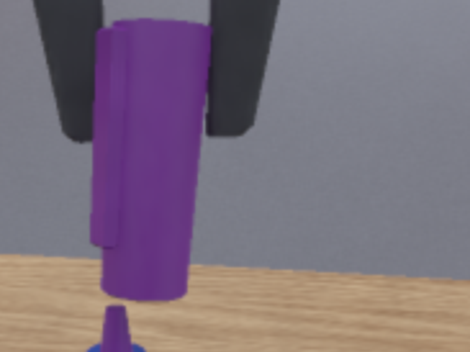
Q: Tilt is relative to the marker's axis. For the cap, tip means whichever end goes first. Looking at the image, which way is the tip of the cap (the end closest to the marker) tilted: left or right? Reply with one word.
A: left
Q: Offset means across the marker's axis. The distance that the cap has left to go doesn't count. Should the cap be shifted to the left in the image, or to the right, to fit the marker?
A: It should be shifted to the left.
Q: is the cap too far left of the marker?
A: no
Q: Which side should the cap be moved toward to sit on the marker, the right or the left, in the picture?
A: left
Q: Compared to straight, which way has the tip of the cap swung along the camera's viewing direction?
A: Toward the camera
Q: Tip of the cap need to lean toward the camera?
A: No
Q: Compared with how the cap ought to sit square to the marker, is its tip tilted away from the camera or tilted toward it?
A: Toward it
